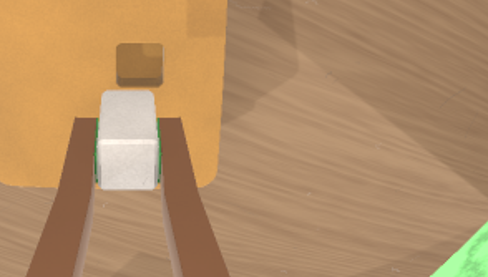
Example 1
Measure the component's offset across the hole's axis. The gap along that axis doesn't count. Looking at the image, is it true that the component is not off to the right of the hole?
Yes
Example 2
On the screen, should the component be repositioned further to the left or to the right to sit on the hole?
It should be repositioned further to the right.
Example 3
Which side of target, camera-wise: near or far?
Far.
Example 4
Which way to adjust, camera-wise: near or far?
Near.
